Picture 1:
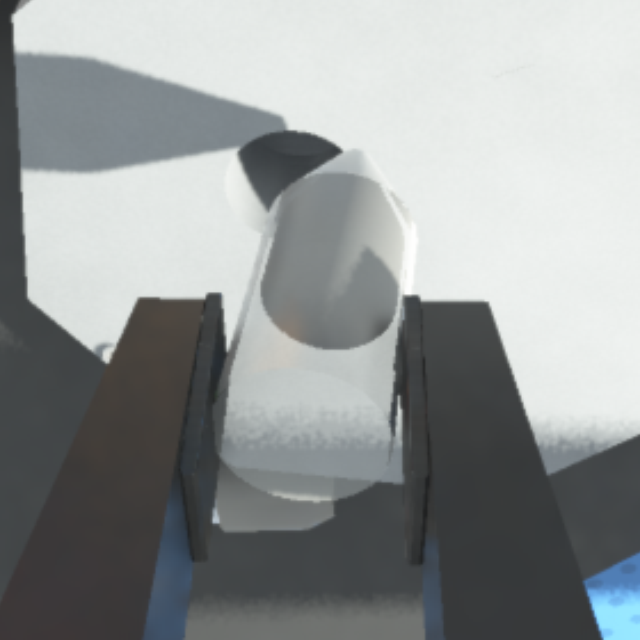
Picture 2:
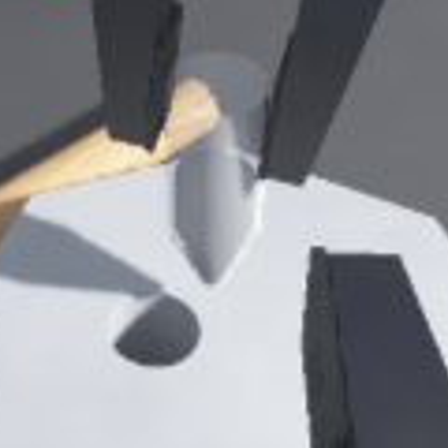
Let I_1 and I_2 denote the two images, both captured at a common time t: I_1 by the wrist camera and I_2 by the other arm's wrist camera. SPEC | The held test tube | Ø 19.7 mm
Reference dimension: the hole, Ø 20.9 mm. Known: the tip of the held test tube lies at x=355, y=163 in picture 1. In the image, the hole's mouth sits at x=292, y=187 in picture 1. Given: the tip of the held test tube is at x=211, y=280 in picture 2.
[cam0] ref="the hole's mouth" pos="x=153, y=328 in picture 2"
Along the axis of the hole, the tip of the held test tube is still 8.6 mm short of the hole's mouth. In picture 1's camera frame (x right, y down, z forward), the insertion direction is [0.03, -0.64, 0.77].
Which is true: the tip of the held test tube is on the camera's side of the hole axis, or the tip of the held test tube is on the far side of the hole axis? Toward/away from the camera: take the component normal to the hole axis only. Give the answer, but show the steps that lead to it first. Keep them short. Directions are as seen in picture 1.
Picture 1: leading end at x=355, y=163, hole at x=292, y=187
Picture 2: leading end at x=211, y=280, hole at x=153, y=328
Let g be the gap along the axis, d the offset away from picture 1's camera, and s the offset to the right in picture 1
s ≈ 9.1 mm
In picture 1 it looks -4.2 mm out along the axis: 0.58 g + 0.81 d - 0.04 s = -4.2
In picture 2 it looks 12.0 mm out along the axis: 0.61 g - 0.78 d - 0.17 s = 12.0
Solving: g = 8.4 mm, d = -10.8 mm
Answer: camera's side

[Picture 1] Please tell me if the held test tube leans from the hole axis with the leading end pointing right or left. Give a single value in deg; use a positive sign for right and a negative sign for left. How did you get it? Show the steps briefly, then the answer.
Leading end at x=355, y=163
50 mm back along its center line: x=306, y=409
If it were straight, that would be at x=353, y=423
The difference has a component of 48.4 px left
At about 9.2 px/mm, that's 48.4 / 9.2 = 5.3 mm
Its tail end leans asin(5.3 / 50) = 6° that way, so its leading end points right
Answer: 6

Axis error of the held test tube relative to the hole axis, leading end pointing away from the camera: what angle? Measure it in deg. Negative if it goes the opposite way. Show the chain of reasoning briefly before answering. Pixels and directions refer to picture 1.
If it were straight, the held test tube would be seen about 34° from end-on
It's seen about 33° from end-on
Its tail end leans 34 - 33 = 1° towards the camera, so its leading end points away from the camera
Answer: 1

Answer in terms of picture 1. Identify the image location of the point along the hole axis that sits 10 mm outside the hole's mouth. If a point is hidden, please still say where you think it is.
x=289, y=227

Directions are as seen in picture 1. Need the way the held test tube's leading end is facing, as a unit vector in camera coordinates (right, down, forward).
[0.13, -0.61, 0.78]

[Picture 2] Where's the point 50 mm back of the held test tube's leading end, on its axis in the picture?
x=216, y=101

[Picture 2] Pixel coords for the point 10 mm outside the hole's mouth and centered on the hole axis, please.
x=157, y=300

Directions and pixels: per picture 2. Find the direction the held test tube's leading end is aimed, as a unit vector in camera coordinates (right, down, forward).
[0.02, 0.71, 0.70]

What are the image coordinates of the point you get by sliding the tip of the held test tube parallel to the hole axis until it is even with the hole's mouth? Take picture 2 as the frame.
x=207, y=304

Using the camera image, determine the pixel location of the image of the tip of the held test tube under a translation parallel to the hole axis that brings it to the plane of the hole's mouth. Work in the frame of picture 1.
x=355, y=131

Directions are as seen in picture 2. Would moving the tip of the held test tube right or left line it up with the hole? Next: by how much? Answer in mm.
left, 11.0 mm
